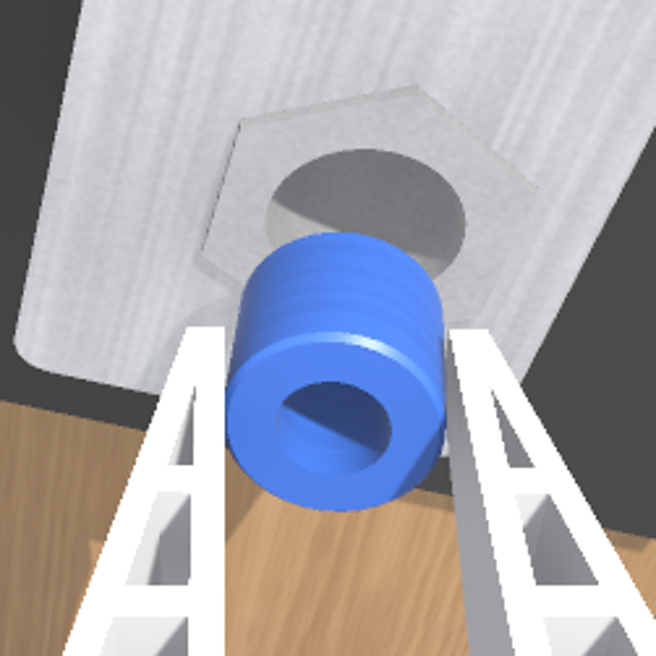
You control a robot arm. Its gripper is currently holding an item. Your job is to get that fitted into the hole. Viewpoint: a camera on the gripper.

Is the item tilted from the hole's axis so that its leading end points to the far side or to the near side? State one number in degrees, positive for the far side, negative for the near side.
11

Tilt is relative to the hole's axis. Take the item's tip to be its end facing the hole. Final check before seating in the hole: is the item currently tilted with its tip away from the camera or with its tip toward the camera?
It is tilted with its tip 11° away from the camera.

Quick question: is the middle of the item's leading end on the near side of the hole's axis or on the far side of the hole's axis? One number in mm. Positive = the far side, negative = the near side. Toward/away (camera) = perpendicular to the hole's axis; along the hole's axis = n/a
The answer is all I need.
2.8

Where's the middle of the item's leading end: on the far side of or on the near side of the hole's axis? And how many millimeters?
2.8 mm to the far side
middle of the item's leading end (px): (340, 319)
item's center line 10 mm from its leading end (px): (335, 389)
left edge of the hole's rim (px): (265, 224)
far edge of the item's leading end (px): (338, 400)
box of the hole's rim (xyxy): [266, 149, 465, 298]
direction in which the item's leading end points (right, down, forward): [0.10, -0.46, 0.88]
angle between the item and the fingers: 13°
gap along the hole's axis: 9.0 mm
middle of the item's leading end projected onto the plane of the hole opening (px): (342, 249)
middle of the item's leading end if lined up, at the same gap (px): (364, 296)
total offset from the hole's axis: 3.4 mm
